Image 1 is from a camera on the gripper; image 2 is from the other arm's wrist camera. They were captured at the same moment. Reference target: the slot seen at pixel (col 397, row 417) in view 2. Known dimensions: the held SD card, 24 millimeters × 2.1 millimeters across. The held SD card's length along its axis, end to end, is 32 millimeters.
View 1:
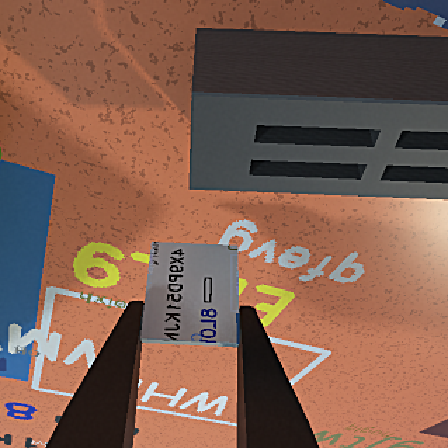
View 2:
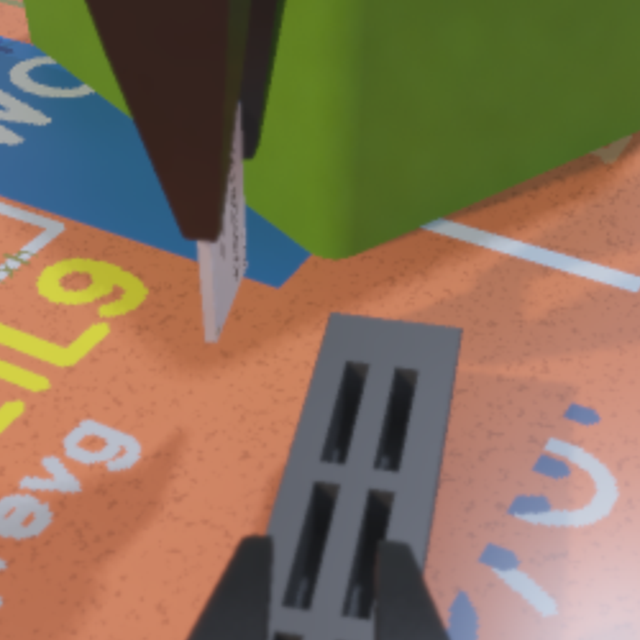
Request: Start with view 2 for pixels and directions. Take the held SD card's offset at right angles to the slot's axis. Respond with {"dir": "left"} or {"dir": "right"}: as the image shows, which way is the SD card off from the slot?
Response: {"dir": "left"}

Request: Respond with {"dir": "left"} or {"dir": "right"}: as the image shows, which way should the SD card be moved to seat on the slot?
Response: {"dir": "right"}

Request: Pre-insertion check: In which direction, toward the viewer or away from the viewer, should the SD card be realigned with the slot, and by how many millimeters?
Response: Toward the viewer, 31.0 mm

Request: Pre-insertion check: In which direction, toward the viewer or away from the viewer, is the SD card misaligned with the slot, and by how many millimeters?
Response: Away from the viewer, 31.0 mm
